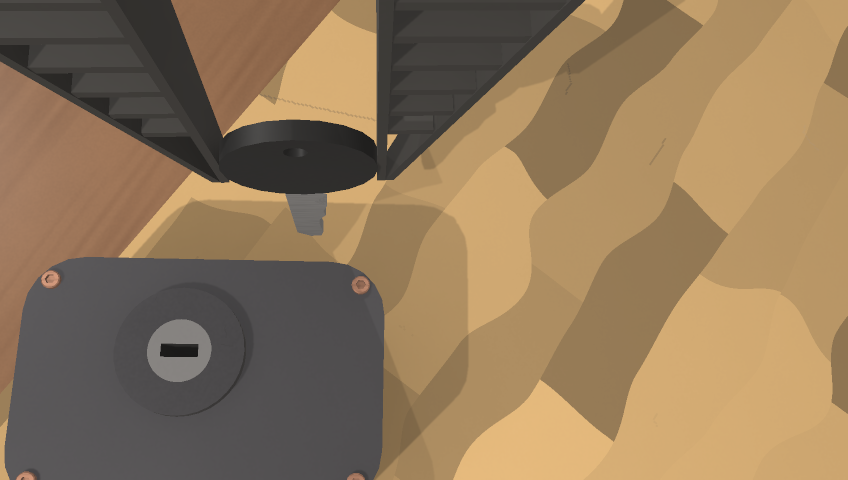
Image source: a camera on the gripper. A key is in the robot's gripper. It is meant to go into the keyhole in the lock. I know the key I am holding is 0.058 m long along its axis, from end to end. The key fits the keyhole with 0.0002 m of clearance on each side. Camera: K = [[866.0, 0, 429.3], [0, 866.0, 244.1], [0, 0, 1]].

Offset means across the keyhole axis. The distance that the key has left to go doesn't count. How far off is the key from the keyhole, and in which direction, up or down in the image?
26.2 mm up
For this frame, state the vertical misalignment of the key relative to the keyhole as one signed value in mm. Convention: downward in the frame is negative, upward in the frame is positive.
+26.2 mm
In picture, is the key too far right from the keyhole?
Yes
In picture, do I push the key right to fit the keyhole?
No
